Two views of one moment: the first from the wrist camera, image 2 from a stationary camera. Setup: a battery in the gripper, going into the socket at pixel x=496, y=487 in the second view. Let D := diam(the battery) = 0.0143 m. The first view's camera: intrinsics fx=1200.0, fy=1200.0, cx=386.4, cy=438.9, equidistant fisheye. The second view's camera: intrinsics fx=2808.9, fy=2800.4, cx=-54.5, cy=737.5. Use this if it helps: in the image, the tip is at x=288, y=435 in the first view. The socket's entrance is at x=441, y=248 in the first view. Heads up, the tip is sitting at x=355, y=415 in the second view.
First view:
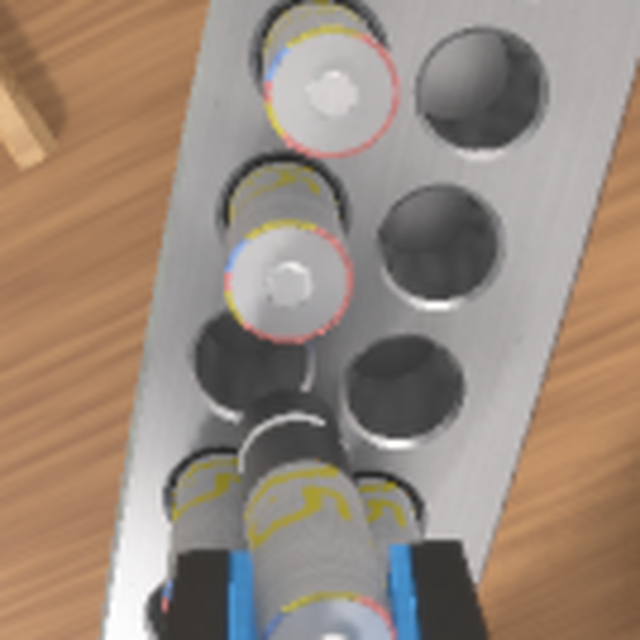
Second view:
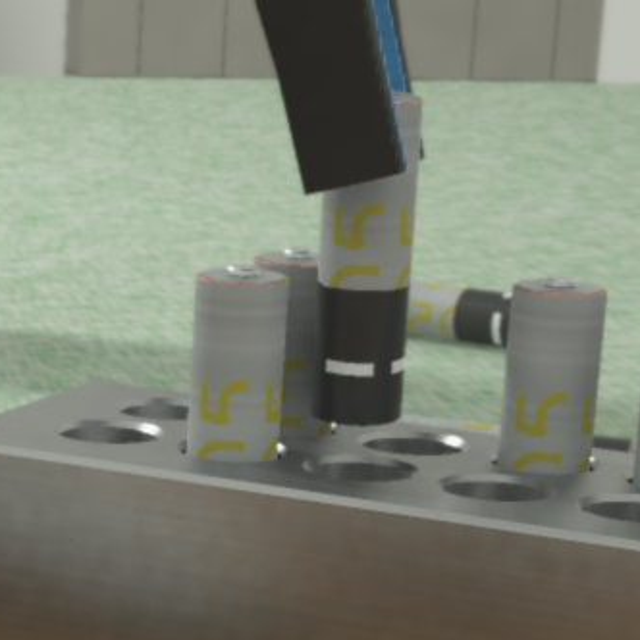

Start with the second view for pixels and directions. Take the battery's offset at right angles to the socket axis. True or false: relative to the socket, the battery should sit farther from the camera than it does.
False

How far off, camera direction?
24 mm too far from the camera.

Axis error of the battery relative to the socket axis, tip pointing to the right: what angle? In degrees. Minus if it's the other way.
+1

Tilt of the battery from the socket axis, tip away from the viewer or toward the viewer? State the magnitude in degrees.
3 deg away

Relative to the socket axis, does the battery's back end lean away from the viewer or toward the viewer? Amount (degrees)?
3 deg toward
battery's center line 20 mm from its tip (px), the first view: x=301, y=506
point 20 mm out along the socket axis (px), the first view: x=465, y=298
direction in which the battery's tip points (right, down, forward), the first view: [-0.16, -0.44, 0.88]
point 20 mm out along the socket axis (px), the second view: x=508, y=355
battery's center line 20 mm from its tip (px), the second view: x=363, y=291
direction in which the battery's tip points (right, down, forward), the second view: [-0.01, 0.93, 0.37]
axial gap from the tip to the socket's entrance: 0.5 cm
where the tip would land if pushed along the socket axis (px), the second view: x=353, y=444
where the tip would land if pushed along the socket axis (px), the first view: x=287, y=420

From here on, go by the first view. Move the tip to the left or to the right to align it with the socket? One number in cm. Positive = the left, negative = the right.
-2.6

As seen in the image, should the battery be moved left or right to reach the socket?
Right
